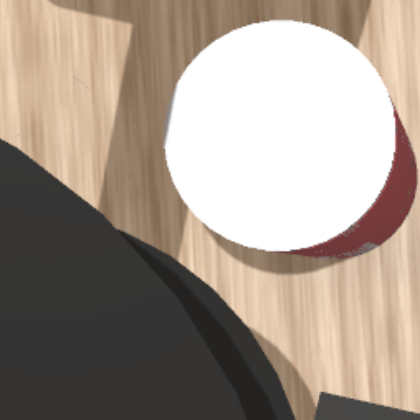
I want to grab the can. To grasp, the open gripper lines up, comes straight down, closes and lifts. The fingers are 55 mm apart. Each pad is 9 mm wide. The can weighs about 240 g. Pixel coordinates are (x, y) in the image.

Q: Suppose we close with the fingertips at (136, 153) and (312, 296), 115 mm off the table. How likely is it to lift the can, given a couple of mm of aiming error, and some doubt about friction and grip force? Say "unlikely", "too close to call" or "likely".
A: too close to call
